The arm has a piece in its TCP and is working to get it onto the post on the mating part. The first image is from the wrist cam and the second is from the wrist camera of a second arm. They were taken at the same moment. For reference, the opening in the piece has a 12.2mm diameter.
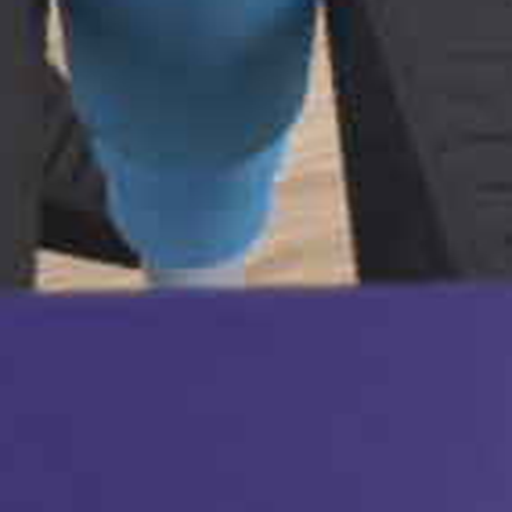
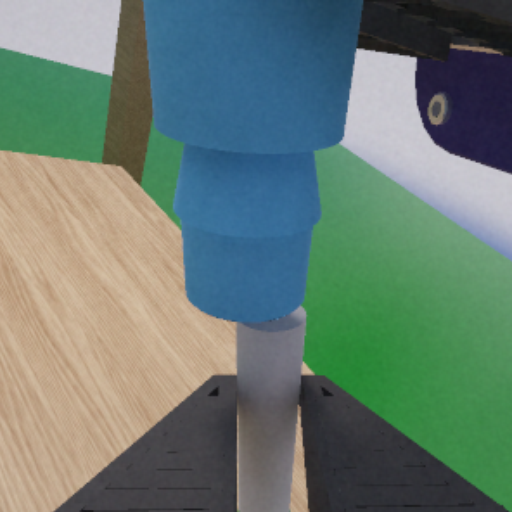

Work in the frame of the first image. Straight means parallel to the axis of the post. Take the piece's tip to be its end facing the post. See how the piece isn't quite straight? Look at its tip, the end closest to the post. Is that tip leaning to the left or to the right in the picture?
Right

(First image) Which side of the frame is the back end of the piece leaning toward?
Left

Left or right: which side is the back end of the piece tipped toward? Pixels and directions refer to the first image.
Left

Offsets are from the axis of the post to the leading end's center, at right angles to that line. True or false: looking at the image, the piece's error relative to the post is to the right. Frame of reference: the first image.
False

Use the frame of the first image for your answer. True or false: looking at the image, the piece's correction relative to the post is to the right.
True

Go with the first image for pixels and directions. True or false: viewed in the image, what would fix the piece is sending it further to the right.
True

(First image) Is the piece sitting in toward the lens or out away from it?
out

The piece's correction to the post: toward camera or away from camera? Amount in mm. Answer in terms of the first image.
Toward camera, 4.6 mm.

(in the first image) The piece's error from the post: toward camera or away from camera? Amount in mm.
Away from camera, 4.6 mm.
